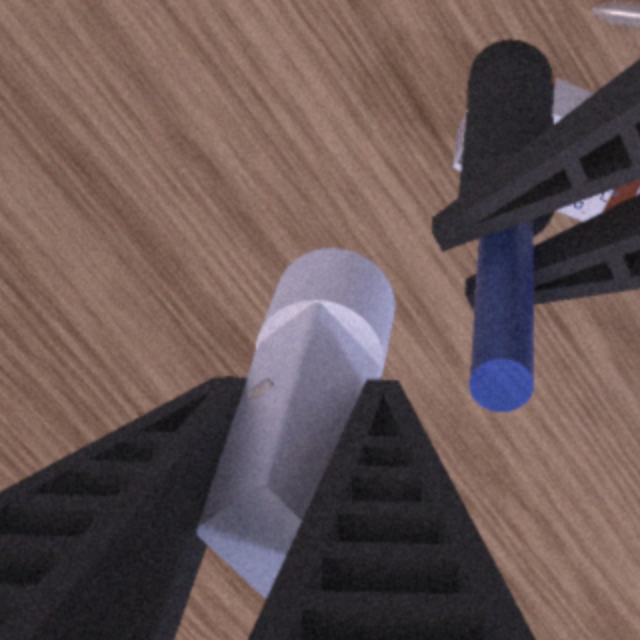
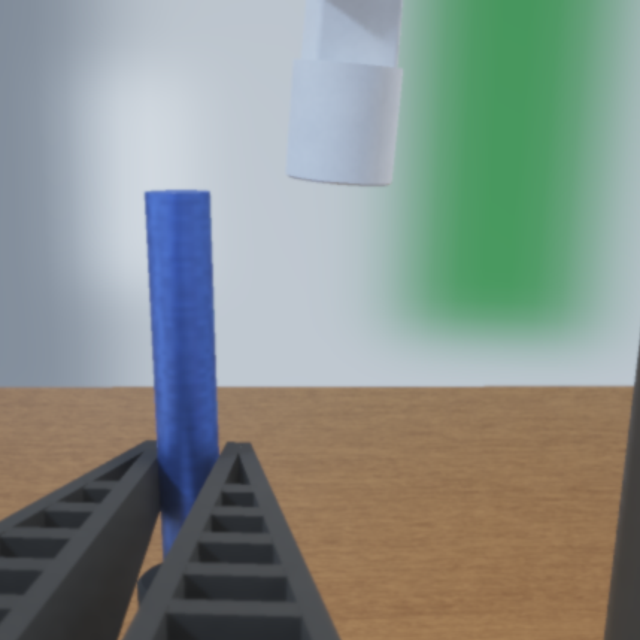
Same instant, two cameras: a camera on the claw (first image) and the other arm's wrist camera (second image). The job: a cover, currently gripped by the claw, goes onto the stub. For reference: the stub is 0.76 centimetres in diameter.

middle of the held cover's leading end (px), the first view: [336, 302]
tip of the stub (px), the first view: [501, 385]
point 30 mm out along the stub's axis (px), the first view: [496, 554]
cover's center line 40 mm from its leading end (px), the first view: [278, 498]
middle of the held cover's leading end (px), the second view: [338, 180]
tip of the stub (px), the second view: [177, 191]
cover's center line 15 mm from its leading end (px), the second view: [349, 52]
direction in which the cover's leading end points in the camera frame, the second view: [-0.08, 0.94, 0.33]
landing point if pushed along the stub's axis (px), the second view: [338, 186]
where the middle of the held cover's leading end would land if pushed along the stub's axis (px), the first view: [336, 298]

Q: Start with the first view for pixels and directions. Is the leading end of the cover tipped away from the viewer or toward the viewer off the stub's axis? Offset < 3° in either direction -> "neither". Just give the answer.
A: away

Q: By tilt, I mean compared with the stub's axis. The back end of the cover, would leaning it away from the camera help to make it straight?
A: Yes

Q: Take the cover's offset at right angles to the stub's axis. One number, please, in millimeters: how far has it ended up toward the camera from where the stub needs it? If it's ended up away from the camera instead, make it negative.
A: +9.0 mm

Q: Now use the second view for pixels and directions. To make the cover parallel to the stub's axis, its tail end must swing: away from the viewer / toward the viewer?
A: away

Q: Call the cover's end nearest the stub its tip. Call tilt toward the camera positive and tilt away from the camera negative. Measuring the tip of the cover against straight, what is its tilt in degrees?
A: -2°
